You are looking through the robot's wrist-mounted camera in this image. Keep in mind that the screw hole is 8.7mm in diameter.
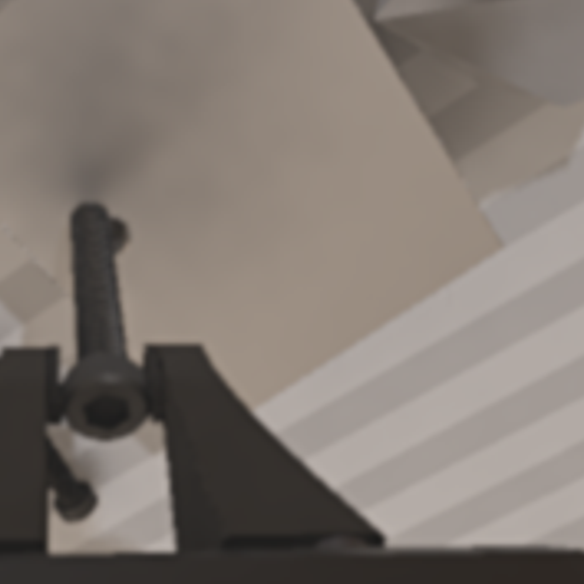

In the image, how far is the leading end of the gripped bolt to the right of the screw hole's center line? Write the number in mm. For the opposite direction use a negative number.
-2.8
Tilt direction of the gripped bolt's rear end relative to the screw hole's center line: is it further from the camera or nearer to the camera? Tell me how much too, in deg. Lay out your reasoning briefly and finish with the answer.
Leading end at [89, 219]
50 mm back along its center line: [104, 388]
If it were straight, that would be at [104, 351]
The difference has a component of 37.5 px further from the camera
At about 6.11 px/mm, that's 37.5 / 6.11 = 6.1 mm
Its rear end leans asin(6.1 / 50) = 7° that way, so its leading end points nearer to the camera
Final answer: 7° further
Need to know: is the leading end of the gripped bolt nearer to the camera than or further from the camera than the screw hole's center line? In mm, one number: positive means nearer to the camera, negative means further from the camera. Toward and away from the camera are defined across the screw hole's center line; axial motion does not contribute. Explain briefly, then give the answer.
Leading end at [89, 219], screw hole at [107, 237]
Gap along the axis ≈ 6.2 mm
Pushed straight in, it lands at [88, 207]
Its miss has a component of 32.7 px nearer to the camera
Scale that way ≈ 4.88 px/mm
Offset = 32.7 / 4.88 = 6.7 mm
Final answer: +6.7
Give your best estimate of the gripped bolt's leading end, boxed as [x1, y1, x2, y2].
[69, 200, 110, 237]
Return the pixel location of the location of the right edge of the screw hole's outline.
[128, 234]
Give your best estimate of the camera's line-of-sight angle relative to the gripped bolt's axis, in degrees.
28
